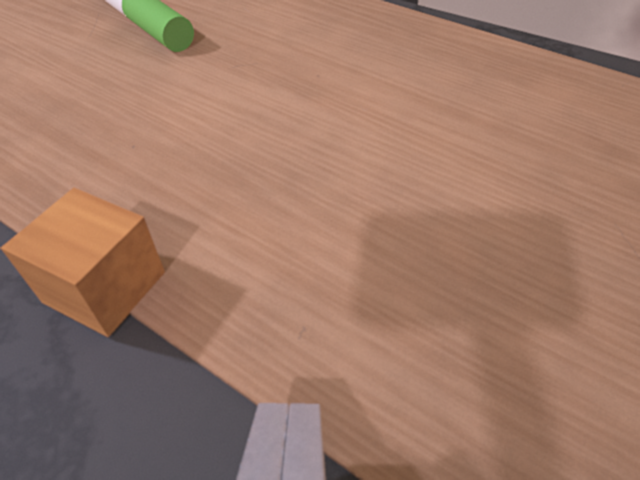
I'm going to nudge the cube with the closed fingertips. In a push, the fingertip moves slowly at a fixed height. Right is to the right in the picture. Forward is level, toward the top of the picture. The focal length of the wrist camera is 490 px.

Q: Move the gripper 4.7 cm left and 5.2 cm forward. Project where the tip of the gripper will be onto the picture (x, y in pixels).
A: [129, 253]

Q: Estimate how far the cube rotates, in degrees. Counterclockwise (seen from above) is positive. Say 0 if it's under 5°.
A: 24

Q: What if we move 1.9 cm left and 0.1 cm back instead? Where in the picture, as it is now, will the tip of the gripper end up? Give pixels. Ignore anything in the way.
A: [199, 451]
